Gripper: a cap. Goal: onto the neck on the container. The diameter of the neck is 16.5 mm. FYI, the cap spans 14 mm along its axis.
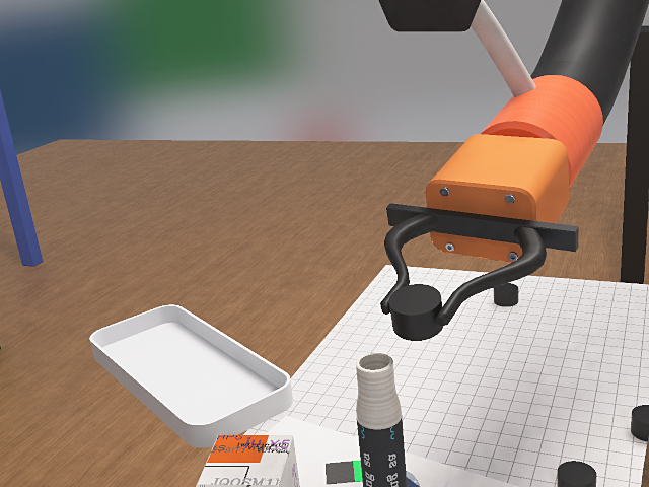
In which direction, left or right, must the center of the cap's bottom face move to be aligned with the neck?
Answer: left
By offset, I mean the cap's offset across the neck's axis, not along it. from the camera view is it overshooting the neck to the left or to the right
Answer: to the right
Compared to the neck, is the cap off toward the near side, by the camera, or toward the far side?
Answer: Toward the far side, 13 mm.
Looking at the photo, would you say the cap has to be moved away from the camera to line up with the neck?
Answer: No
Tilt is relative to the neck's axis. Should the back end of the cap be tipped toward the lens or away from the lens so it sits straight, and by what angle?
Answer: Away from the lens, 10°
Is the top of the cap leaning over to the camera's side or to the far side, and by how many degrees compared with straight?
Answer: To the camera's side, 10 degrees.
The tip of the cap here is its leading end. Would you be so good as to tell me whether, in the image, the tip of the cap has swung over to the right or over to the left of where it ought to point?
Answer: It has swung 4° over to the right.
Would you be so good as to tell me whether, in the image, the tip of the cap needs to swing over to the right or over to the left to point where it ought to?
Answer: It needs to swing 4° over to the left.
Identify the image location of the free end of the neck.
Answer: (374, 362)
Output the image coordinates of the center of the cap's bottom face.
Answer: (418, 325)
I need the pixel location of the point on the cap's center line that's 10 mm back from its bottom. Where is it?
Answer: (416, 306)
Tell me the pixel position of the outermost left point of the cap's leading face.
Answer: (393, 328)
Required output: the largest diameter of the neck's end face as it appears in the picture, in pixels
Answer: 38 px
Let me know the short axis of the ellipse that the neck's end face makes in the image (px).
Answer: 19 px
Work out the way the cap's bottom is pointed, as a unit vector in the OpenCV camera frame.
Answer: [0.17, 0.85, 0.50]
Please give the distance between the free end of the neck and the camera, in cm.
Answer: 33.4 cm
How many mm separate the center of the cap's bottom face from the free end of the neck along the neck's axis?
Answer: 10 mm
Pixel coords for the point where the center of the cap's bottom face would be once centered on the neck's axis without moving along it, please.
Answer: (372, 342)
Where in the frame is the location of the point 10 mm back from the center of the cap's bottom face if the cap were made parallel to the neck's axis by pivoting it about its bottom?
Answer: (417, 304)
